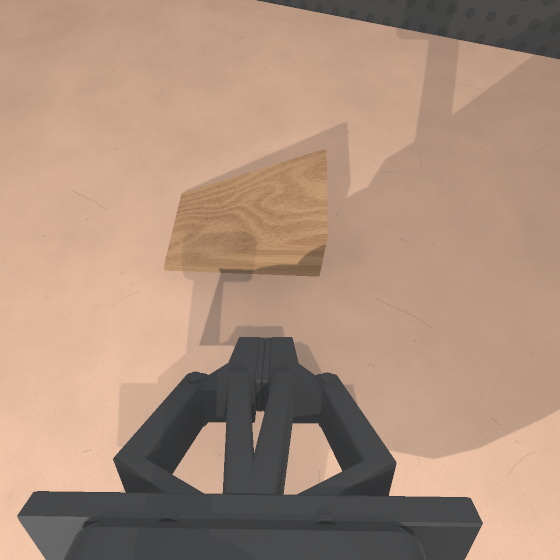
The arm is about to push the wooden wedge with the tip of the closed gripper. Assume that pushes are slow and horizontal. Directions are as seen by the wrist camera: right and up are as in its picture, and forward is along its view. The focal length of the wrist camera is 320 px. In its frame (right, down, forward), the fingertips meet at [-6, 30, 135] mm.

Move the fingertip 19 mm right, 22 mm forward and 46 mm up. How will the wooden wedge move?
It slides, and turns counterclockwise by about 10° (seen from above).

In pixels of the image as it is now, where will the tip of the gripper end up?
[305, 248]

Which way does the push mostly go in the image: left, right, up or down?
up

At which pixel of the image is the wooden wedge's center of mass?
[265, 220]

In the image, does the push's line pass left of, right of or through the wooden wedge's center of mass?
Right of it
